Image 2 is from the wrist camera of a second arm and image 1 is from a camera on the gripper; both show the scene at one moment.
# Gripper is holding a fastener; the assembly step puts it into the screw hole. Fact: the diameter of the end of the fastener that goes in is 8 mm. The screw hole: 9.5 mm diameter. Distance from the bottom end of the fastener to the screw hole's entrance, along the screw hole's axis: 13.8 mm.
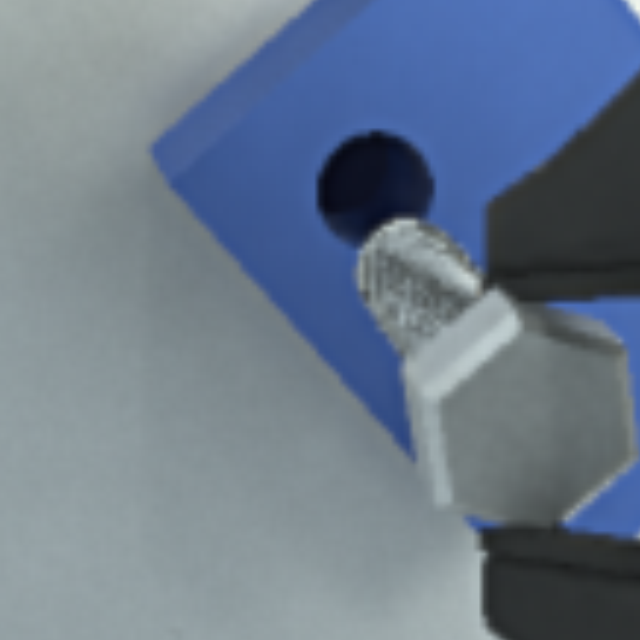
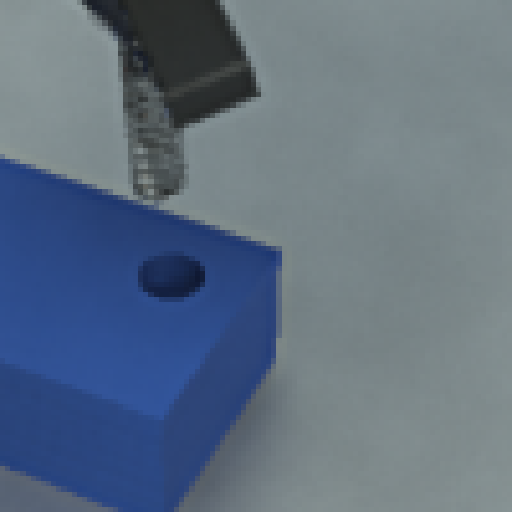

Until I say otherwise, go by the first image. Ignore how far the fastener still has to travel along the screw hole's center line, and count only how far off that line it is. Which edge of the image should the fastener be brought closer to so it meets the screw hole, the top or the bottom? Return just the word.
top

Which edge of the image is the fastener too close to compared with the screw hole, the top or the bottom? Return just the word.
bottom
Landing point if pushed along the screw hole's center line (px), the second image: x=162, y=259
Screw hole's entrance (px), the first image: x=375, y=191
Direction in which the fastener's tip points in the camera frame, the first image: [-0.20, -0.31, 0.93]

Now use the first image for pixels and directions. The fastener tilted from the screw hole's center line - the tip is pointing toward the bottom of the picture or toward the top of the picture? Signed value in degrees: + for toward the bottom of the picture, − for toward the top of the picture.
-6
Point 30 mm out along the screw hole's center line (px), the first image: x=458, y=260
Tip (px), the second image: x=160, y=185
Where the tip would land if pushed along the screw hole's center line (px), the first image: x=373, y=238
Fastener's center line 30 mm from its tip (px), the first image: x=521, y=414
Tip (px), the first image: x=407, y=270
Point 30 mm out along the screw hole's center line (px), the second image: x=169, y=108
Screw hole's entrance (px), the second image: x=171, y=276
